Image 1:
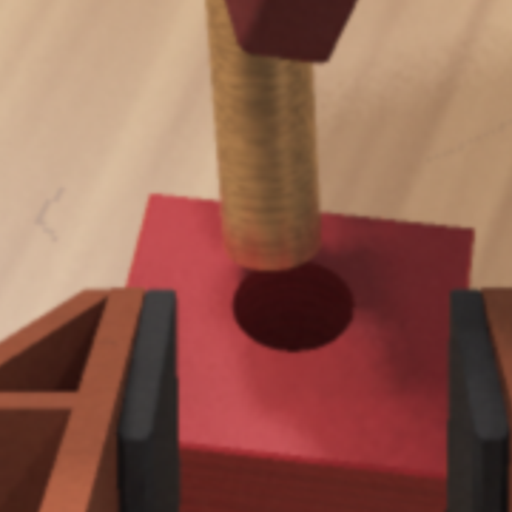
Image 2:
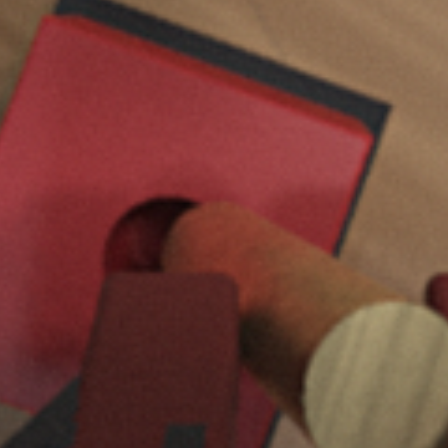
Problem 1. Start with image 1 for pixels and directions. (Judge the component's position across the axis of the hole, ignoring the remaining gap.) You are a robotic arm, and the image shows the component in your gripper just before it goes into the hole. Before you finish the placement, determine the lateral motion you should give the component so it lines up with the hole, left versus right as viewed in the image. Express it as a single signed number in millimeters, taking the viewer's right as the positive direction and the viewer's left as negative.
+1.9 mm
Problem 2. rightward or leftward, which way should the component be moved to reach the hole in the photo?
rightward
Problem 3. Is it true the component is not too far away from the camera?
No
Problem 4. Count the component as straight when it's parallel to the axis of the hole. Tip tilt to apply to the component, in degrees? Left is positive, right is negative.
+4°
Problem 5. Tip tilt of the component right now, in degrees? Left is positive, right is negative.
-4°
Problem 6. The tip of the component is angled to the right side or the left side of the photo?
It is angled to the right side.
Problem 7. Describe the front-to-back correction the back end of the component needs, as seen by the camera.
Leaning toward the camera
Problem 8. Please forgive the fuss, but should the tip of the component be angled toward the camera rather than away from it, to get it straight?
No
